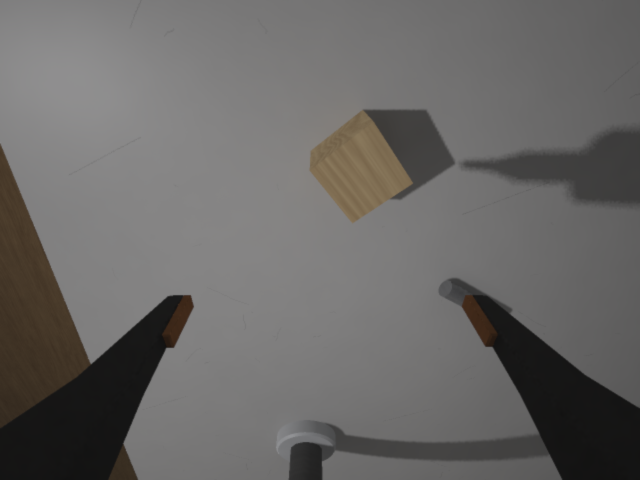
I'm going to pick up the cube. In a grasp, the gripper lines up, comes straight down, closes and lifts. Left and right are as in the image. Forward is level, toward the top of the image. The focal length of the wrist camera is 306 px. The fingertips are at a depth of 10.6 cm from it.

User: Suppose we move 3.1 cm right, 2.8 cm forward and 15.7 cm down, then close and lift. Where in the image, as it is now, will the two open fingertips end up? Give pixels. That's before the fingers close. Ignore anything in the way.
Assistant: (299, 126) and (424, 127)

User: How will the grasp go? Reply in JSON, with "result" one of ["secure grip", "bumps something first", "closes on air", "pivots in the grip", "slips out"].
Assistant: {"result": "slips out"}

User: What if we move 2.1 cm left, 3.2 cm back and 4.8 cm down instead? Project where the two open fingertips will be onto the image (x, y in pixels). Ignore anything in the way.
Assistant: (196, 284) and (372, 284)

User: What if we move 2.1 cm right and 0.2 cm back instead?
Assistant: (256, 304) and (521, 304)

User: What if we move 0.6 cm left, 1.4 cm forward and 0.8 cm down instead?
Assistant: (173, 253) and (445, 254)

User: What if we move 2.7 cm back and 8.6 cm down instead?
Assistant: (248, 239) and (396, 240)

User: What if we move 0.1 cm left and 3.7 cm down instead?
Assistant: (219, 243) and (426, 244)

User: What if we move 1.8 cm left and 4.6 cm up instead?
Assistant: (30, 449) and (466, 445)

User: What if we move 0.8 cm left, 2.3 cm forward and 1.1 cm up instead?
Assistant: (133, 262) and (471, 262)
